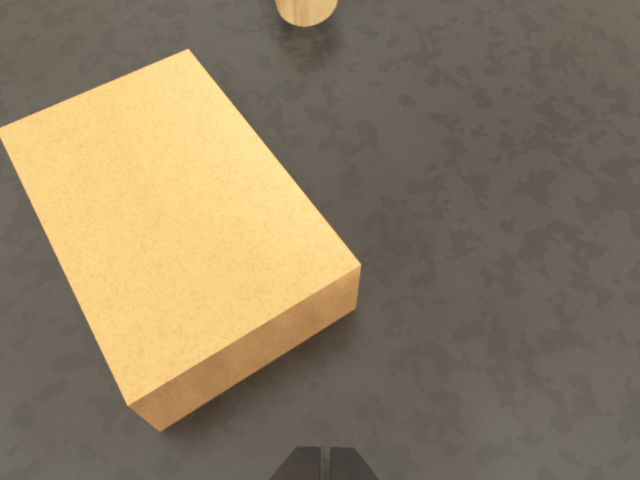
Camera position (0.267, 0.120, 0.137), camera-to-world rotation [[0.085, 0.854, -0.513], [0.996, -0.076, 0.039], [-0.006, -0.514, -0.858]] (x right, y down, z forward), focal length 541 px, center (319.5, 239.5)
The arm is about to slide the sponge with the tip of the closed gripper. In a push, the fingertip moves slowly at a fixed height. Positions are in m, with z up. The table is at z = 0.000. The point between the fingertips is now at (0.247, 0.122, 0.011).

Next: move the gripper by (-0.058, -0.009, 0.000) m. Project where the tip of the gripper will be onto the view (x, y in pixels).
(274, 234)

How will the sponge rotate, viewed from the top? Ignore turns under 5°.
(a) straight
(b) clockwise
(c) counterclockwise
c
